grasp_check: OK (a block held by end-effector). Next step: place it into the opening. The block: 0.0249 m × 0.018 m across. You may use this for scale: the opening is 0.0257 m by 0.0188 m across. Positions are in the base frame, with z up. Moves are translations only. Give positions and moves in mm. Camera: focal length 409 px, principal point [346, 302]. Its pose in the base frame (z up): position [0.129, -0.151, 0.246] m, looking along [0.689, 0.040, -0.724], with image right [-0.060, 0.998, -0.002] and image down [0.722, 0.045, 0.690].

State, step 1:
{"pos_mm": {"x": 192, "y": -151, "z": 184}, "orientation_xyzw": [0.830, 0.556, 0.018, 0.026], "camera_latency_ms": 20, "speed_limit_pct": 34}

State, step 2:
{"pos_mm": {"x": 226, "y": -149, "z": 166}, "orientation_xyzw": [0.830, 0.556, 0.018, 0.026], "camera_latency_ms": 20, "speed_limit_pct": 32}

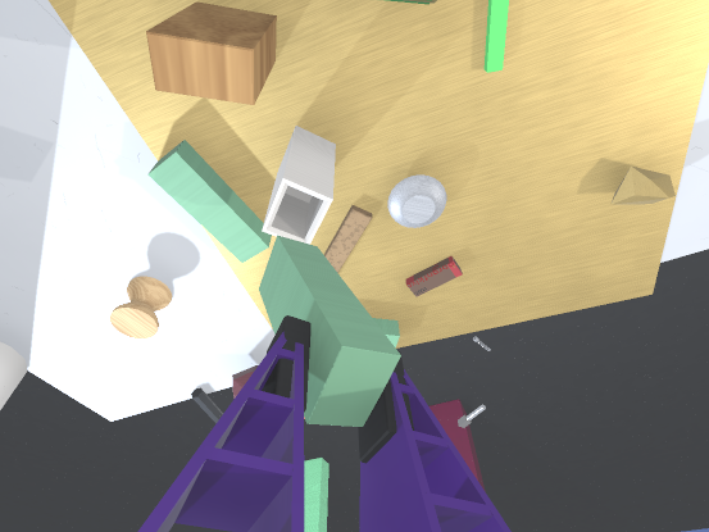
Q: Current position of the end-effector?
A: {"x": 226, "y": -149, "z": 166}

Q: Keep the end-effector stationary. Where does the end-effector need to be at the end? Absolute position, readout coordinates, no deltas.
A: {"x": 226, "y": -149, "z": 166}

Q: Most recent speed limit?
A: 32%
